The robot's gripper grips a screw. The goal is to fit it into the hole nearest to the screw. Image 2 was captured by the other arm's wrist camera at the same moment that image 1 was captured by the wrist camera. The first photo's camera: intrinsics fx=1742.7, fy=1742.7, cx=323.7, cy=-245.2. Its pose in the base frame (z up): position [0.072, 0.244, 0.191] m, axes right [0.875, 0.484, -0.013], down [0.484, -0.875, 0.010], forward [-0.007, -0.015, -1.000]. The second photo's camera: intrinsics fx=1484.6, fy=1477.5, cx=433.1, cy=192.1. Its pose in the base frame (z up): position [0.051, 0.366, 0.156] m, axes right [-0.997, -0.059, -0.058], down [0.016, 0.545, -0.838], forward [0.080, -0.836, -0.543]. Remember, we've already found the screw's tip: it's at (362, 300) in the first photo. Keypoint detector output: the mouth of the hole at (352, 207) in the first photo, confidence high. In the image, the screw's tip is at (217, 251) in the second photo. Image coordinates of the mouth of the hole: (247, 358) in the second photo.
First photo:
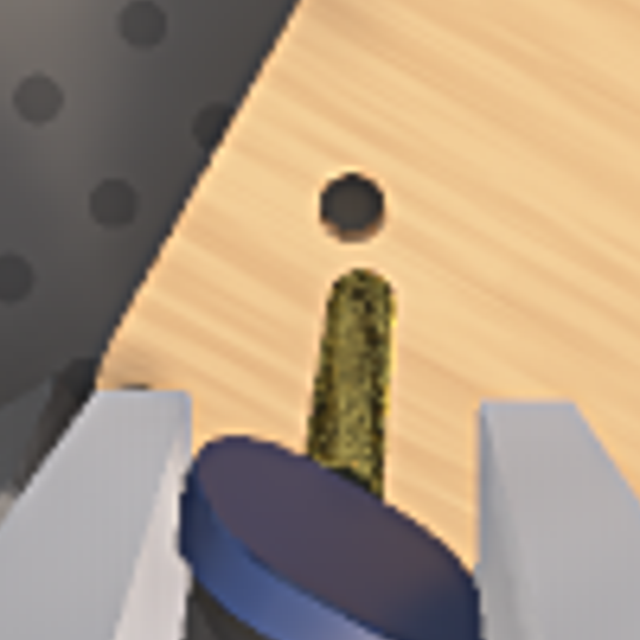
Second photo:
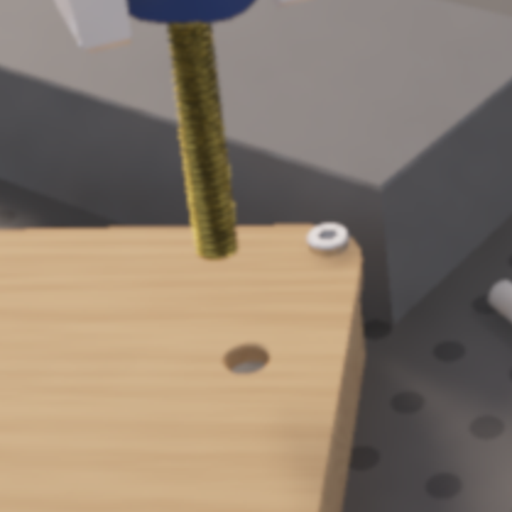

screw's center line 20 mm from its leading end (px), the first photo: (350, 406)
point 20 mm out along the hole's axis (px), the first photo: (352, 271)
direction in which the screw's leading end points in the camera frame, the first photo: [0.07, -0.09, 0.99]
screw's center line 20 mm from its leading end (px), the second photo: (201, 119)
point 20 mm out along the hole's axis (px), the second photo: (228, 243)
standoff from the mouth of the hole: 16.8 mm
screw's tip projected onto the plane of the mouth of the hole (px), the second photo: (233, 346)
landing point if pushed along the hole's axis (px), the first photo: (360, 243)

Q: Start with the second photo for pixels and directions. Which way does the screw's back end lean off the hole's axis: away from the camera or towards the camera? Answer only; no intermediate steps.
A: away

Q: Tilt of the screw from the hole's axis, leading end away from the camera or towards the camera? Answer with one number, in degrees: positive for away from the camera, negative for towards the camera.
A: -4.9

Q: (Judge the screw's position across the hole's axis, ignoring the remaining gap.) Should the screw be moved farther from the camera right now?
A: No

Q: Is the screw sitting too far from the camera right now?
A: Yes

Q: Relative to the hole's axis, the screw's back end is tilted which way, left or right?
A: right

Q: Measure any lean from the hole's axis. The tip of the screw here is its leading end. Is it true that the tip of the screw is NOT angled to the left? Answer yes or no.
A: no
